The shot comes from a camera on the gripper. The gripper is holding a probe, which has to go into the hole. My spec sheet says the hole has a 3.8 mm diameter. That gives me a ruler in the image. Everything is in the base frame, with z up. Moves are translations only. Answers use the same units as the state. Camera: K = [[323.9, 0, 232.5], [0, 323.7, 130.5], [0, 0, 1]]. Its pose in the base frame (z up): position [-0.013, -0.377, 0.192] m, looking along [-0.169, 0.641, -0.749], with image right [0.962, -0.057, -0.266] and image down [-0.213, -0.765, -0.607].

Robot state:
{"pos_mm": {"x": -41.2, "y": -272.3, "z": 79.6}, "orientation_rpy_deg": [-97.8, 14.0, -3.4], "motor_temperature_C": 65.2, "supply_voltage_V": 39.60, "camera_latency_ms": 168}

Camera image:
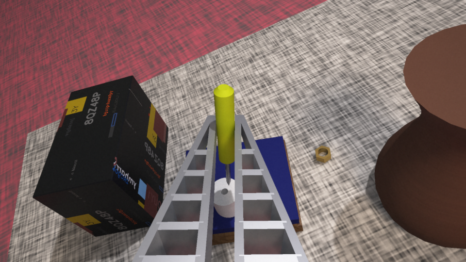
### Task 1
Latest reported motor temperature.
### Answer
65.2 C
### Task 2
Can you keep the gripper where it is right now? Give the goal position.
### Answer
{"x": -41.2, "y": -272.3, "z": 79.6}
